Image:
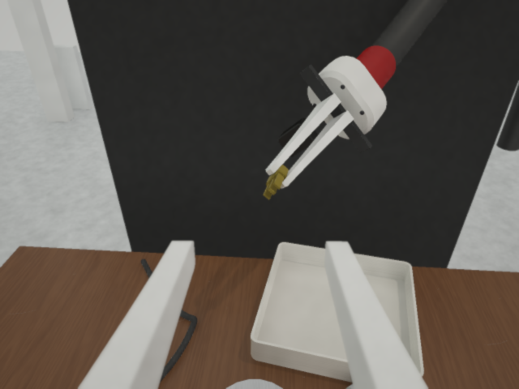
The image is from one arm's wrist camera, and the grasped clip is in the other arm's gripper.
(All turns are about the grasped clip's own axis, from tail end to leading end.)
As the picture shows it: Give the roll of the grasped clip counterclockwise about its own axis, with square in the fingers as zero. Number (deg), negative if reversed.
10
